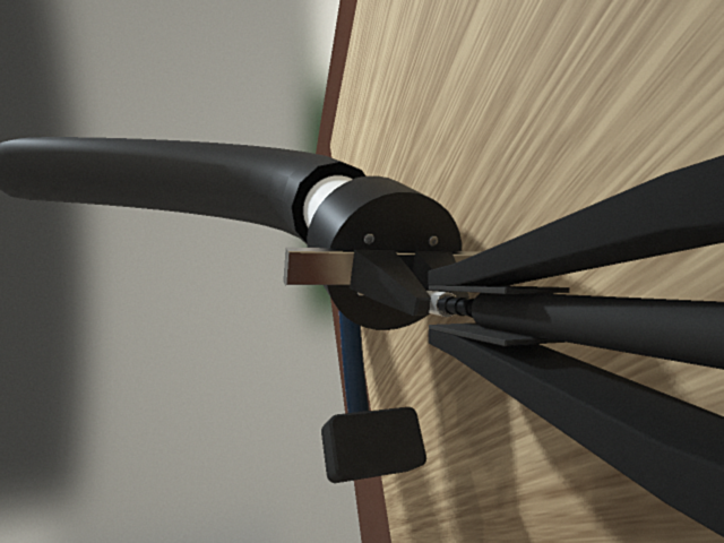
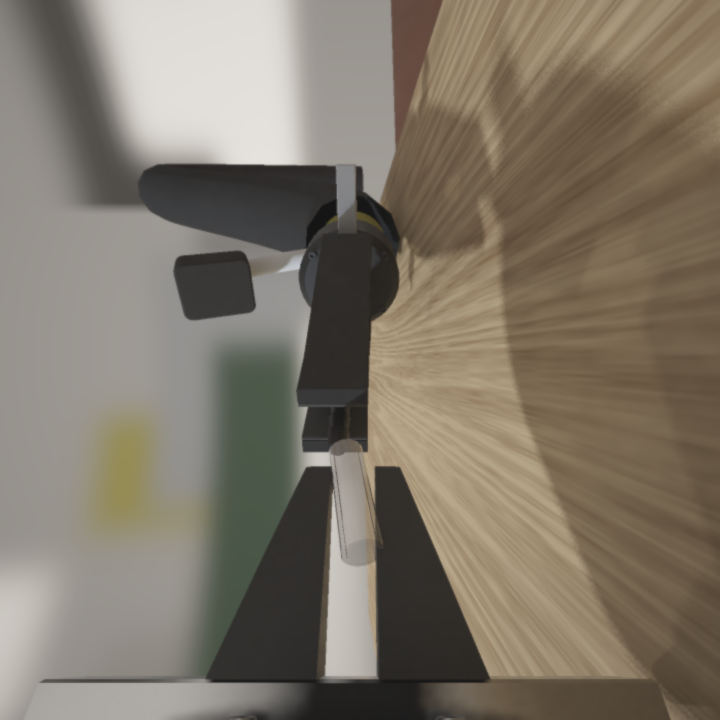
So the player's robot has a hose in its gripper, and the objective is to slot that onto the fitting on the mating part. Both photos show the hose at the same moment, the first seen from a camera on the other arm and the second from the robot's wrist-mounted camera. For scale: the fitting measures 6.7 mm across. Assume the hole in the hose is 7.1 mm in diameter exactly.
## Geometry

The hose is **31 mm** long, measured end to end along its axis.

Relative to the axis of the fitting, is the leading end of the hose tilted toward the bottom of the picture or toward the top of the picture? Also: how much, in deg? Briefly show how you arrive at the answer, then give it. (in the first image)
Leading end at (447, 304)
10 mm back along its center line: (438, 303)
If it were straight, that would be at (435, 303)
The difference has a component of 0.5 px toward the top of the picture
At about 2.47 px/mm, that's 0.5 / 2.47 = 0.2 mm
Its rear end leans asin(0.2 / 10) = 1° that way, so its leading end points toward the bottom of the picture
Answer: 1° down
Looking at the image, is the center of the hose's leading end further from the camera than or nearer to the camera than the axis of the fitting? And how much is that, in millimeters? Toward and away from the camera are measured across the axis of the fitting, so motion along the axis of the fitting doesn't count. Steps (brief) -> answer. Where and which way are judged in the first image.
The first image: leading end at (447, 304), fitting at (443, 304)
The second image: leading end at (345, 451), fitting at (337, 449)
Let g be the gap along the axis, d the offset away from the first image's camera, and s the offset downward in the first image
s ≈ -0.1 mm
In the first image it looks -1.7 mm out along the axis: 0.5 g - 0.87 d = -1.7
In the second image it looks 0.3 mm out along the axis: 0.69 g - 0.15 d - 0.7 s = 0.3
Solving: g = 0.9 mm, d = 2.5 mm
Answer: 2.5 mm further
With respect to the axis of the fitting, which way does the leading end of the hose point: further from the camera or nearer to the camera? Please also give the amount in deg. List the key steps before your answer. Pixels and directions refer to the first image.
Leading end at (447, 304)
10 mm back along its center line: (438, 303)
If it were straight, that would be at (435, 303)
The difference has a component of 3.5 px further from the camera
At about 2.18 px/mm, that's 3.5 / 2.18 = 1.6 mm
Its rear end leans asin(1.6 / 10) = 9° that way, so its leading end points nearer to the camera
Answer: 9° nearer
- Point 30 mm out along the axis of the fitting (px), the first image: (409, 300)
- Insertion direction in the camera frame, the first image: [0.35, 0.00, -0.94]
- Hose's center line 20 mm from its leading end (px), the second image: (355, 509)
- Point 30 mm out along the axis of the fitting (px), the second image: (328, 546)
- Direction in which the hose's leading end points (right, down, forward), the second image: [-0.16, -0.49, 0.85]
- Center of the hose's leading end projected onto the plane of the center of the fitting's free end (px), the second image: (345, 448)
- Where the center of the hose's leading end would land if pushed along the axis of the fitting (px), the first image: (448, 304)
